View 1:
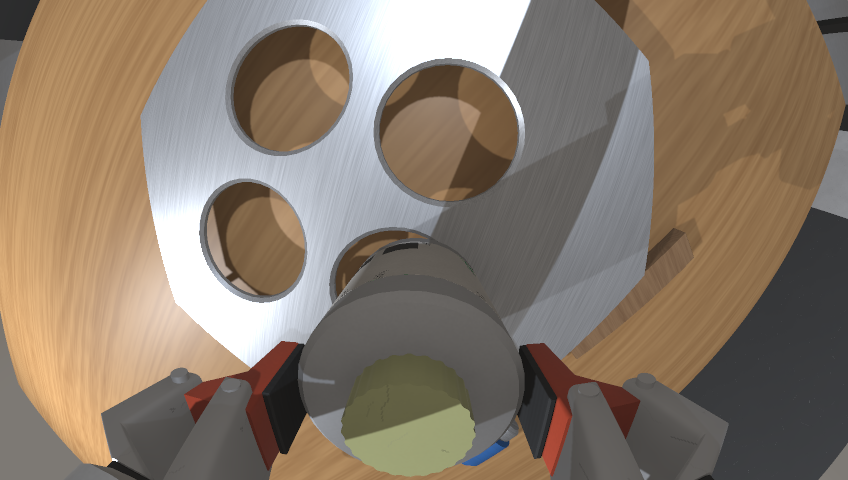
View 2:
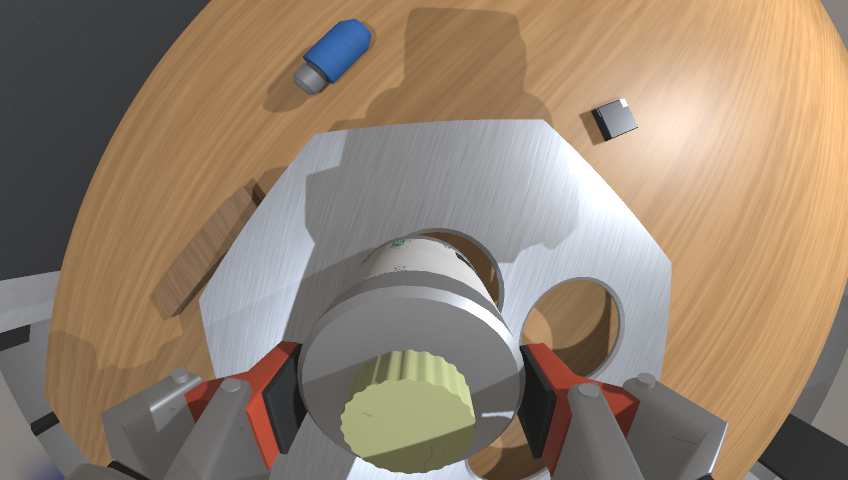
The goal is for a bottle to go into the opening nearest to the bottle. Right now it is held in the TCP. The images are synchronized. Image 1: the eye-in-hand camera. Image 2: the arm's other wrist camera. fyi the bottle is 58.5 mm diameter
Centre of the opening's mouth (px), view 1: (395, 294)
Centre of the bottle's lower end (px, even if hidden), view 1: (416, 300)
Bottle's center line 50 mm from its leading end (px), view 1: (412, 355)
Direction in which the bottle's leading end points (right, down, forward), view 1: [0.00, -0.17, 0.99]
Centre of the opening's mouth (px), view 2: (437, 296)
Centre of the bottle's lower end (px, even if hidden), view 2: (416, 298)
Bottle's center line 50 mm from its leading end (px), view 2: (412, 352)
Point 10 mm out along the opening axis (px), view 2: (438, 301)
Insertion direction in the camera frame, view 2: [-0.01, -0.06, 1.00]
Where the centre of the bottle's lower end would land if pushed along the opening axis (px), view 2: (416, 295)
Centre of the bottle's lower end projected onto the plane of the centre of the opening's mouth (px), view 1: (416, 295)

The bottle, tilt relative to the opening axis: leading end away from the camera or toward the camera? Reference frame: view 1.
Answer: Away

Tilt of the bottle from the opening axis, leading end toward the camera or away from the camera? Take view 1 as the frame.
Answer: Away

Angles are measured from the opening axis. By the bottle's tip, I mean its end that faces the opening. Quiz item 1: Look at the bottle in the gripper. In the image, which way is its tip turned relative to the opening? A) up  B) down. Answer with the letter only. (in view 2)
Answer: A

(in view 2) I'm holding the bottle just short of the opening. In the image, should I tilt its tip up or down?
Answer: Down

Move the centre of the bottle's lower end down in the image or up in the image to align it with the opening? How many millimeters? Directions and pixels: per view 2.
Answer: Down, 0.6 mm
